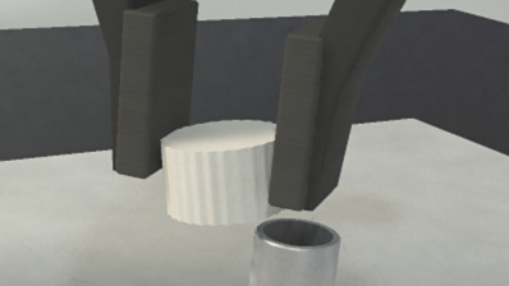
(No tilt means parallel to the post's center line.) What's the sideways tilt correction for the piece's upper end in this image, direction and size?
Right, 9°
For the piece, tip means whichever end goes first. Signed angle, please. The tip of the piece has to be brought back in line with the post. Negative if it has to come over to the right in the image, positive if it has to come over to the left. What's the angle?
9°
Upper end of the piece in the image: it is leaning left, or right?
left
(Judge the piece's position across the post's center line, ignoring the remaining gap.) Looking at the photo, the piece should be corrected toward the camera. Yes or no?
Yes
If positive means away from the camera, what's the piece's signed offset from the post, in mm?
+5.2 mm
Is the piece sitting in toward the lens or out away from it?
out
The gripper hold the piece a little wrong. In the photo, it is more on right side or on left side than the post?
Left side
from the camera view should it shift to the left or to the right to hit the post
to the right
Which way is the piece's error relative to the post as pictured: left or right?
Left
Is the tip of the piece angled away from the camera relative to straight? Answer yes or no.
no
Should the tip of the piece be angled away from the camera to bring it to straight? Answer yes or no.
yes
